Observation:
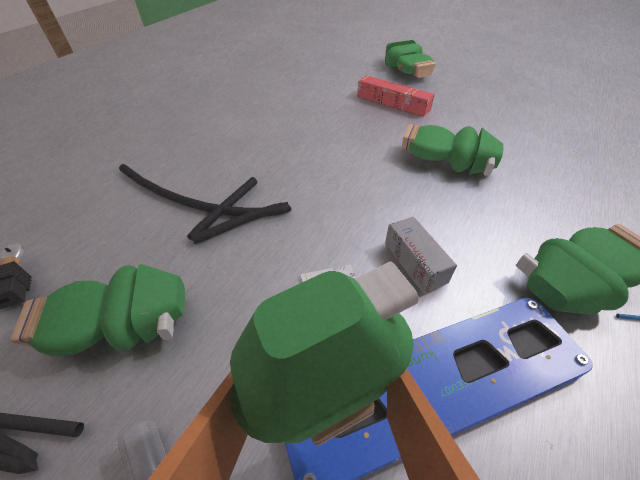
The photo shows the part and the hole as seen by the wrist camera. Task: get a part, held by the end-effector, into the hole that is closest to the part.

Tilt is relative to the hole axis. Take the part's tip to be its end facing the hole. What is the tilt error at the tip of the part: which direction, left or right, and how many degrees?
Right, 6°
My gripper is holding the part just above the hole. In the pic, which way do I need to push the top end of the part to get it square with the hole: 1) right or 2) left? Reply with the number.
1
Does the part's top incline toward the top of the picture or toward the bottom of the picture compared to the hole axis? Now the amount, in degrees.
1° down
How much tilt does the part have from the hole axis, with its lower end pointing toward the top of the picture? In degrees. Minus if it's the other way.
+1
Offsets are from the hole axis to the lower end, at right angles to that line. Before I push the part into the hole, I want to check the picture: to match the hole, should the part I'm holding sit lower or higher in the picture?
higher
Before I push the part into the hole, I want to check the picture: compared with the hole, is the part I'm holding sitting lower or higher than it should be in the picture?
lower
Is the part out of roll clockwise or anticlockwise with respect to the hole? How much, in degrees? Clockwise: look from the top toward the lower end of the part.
6° anticlockwise
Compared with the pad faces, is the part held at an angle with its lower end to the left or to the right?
Right
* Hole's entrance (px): [355, 409]
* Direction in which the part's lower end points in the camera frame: [0.11, 0.64, 0.76]
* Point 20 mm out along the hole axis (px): [359, 395]
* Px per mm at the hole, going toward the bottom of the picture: 2.5
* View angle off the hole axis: 16°
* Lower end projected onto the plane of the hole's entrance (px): [335, 429]
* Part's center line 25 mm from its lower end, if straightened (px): [340, 389]
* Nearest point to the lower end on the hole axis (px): [360, 388]
